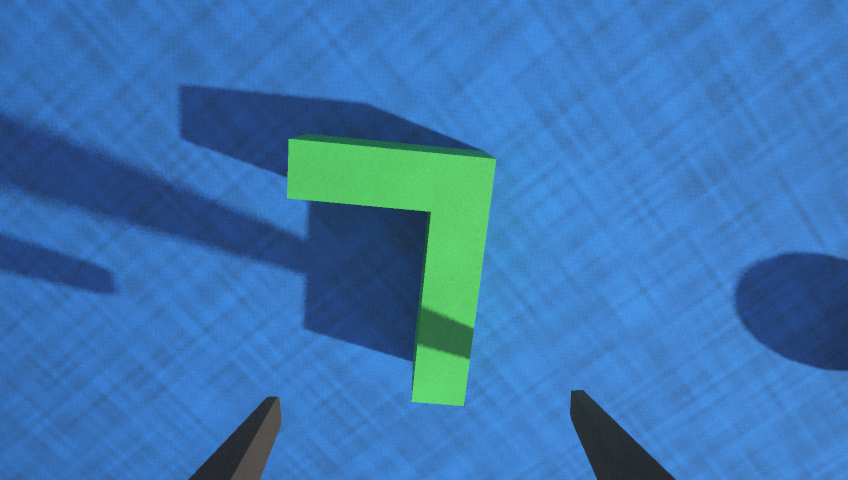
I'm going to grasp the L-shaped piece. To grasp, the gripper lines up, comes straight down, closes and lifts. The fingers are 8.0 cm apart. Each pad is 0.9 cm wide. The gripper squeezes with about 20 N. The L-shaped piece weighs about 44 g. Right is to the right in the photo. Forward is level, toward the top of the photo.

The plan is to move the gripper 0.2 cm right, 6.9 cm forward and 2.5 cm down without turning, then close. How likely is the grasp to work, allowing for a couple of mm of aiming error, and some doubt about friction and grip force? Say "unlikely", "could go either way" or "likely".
unlikely
